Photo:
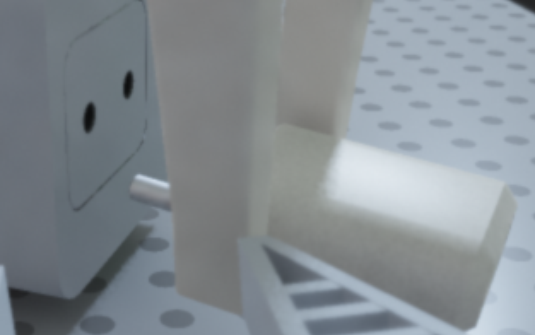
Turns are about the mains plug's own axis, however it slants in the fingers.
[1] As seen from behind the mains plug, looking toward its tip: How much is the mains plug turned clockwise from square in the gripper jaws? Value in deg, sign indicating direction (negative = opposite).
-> 8
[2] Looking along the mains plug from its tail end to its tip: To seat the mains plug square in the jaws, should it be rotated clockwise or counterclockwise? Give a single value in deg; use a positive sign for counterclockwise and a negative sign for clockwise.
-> 8
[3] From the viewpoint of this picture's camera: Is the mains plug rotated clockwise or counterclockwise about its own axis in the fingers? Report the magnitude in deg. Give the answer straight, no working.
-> clockwise, 8 deg
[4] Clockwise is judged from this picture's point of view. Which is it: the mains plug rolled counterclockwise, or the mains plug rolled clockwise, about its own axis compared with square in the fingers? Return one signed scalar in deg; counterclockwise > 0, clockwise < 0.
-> -8
